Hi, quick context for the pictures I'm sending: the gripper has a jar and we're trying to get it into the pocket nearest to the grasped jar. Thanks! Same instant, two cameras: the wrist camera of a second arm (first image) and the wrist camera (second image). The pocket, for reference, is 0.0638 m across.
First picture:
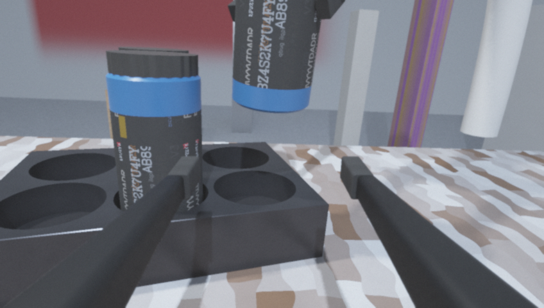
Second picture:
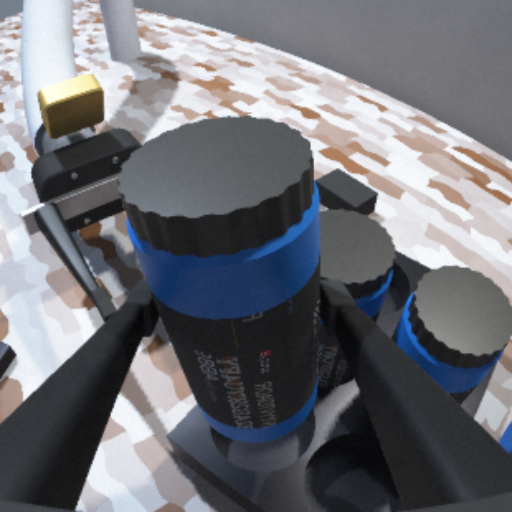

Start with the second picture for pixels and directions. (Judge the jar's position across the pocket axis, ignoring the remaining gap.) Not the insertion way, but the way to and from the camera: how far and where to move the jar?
10 mm farther from the camera
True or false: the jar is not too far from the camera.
True
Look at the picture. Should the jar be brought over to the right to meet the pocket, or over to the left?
right
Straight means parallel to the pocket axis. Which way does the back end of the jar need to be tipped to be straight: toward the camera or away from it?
The back end needs to be tipped toward the camera.
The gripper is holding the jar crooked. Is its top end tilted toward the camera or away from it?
away
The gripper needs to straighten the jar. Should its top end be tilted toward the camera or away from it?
toward
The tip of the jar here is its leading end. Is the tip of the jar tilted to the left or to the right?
The tip is tilted to the right.
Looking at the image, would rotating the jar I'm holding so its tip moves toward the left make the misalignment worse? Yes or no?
No
